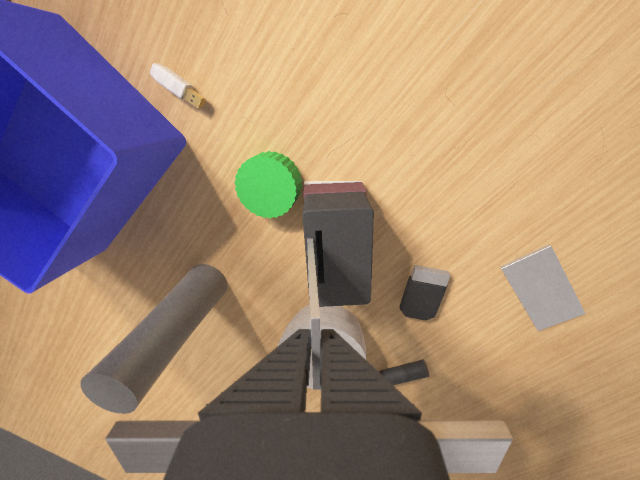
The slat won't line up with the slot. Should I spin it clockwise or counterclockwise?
Spin it 2° counterclockwise.
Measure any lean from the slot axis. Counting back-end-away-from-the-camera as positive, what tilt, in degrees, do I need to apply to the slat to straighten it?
2 degrees
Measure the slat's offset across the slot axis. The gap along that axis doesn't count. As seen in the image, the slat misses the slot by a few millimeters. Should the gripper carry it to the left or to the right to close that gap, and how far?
To the right, 5.9 mm
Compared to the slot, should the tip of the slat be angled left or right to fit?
Right.
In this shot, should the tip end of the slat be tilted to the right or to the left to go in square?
It should be tilted to the right.
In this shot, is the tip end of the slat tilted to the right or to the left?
It's tilted to the left.
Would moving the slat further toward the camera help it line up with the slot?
Yes
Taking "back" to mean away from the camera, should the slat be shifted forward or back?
forward
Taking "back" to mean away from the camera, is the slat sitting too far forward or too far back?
too far back
